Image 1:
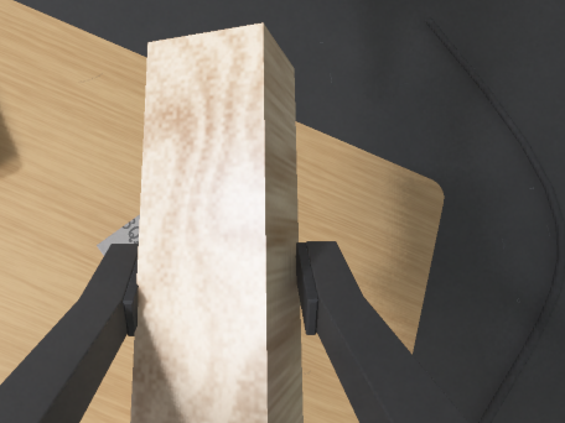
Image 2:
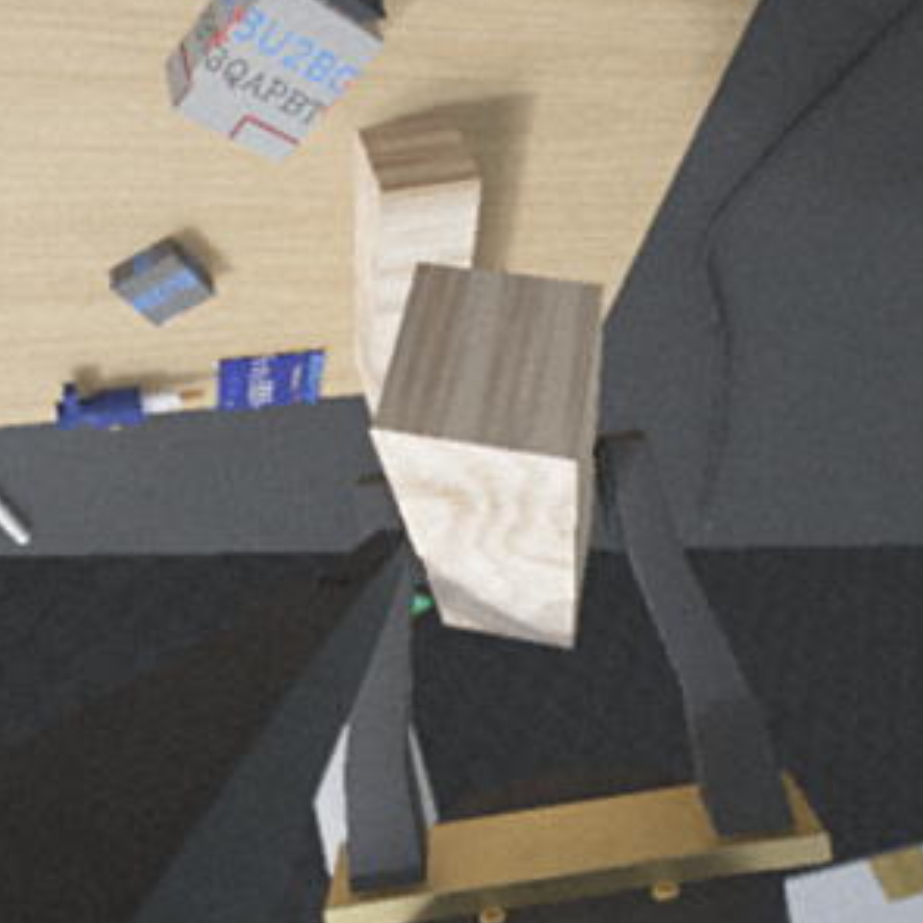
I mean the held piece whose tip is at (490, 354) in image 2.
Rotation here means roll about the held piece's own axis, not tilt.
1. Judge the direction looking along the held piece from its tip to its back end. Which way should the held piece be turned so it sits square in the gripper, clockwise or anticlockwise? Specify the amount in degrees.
20° anticlockwise
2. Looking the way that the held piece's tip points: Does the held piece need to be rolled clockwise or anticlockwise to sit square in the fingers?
clockwise
